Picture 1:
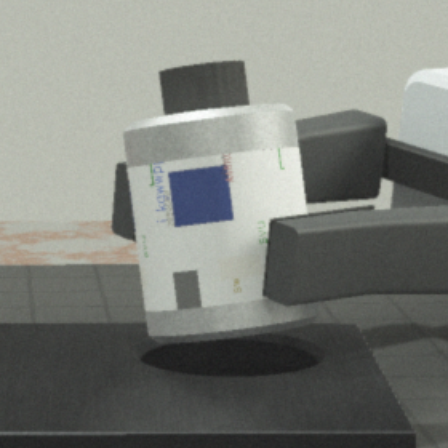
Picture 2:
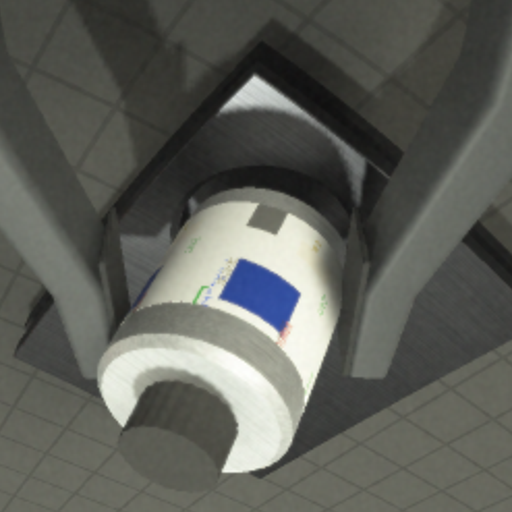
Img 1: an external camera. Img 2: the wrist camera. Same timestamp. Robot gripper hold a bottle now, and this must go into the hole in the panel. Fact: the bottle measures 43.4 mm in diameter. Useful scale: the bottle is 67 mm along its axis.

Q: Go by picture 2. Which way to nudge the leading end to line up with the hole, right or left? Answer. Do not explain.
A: Left
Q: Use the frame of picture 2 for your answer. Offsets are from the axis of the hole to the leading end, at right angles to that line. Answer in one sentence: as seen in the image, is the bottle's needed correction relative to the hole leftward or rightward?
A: Its needed correction is leftward.
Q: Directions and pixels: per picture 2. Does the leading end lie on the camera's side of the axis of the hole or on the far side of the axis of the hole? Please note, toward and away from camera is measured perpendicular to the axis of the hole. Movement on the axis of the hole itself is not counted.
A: Camera's side
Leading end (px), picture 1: [235, 332]
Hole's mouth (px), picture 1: [229, 352]
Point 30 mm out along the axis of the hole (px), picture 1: [231, 235]
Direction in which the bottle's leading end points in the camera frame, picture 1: [0.12, 0.99, 0.04]
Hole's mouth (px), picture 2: [265, 243]
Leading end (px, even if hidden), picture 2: [268, 254]
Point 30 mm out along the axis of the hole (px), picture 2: [254, 322]
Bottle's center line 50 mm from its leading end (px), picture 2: [197, 397]
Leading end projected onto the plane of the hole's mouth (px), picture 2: [270, 241]
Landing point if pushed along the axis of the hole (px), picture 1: [234, 353]
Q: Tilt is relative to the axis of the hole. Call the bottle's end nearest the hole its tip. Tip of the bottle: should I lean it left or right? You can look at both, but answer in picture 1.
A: Left.
